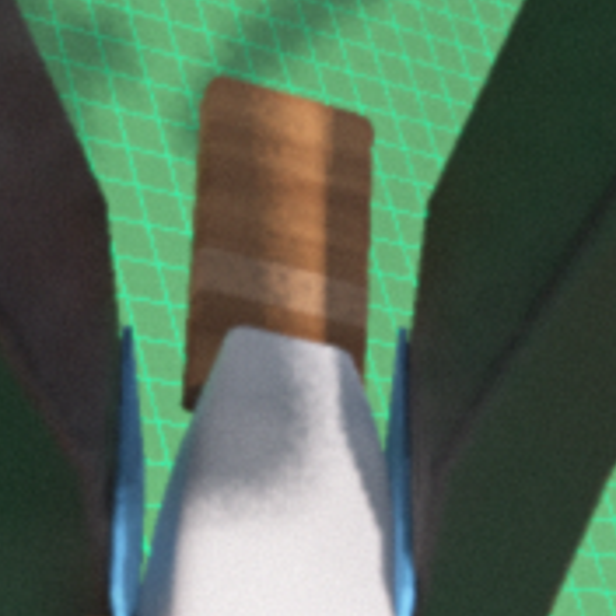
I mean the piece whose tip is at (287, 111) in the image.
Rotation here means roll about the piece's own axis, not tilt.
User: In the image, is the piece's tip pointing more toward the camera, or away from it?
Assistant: away
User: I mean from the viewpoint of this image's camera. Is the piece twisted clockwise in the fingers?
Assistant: yes
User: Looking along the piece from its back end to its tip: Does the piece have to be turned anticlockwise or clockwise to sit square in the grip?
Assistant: anticlockwise
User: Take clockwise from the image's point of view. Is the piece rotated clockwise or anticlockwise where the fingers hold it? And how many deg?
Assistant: 16.9° clockwise
